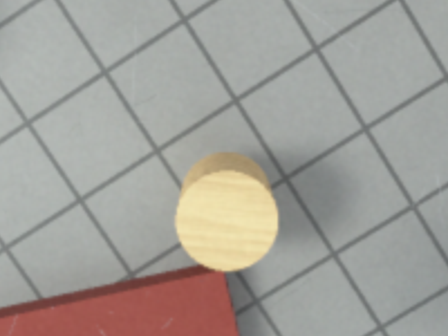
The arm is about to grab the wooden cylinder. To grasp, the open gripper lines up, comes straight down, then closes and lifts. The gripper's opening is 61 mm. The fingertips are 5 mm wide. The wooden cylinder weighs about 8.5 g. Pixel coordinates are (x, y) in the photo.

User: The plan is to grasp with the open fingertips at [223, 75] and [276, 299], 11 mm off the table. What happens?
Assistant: It's held firmly, and lifts cleanly.
